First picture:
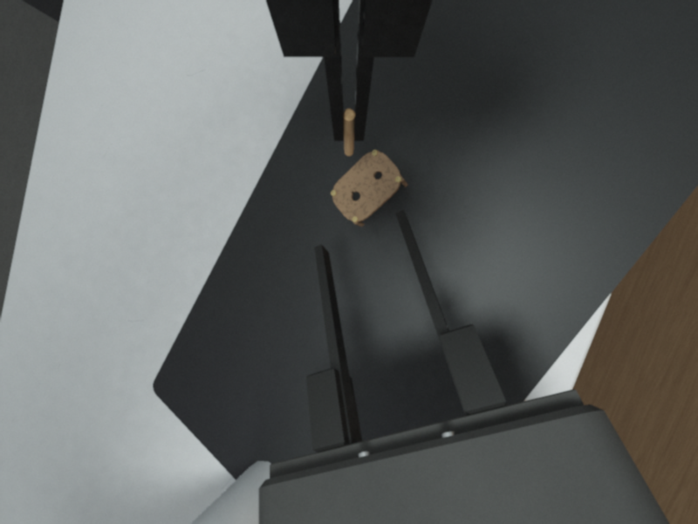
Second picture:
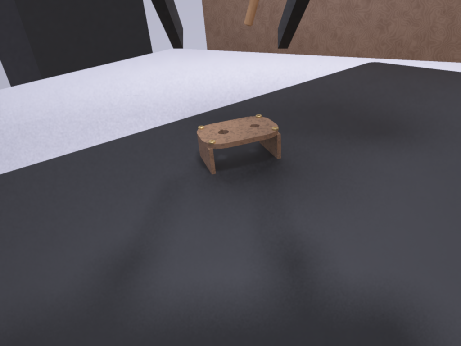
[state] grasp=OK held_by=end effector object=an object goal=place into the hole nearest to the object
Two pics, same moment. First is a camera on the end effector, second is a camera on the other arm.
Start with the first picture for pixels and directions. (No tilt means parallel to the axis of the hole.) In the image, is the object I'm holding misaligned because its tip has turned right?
No

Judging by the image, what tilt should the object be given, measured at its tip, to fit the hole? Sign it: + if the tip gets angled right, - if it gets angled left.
20°

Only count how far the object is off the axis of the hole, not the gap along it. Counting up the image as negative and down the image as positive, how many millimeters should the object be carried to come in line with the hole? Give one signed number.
-3.4 mm
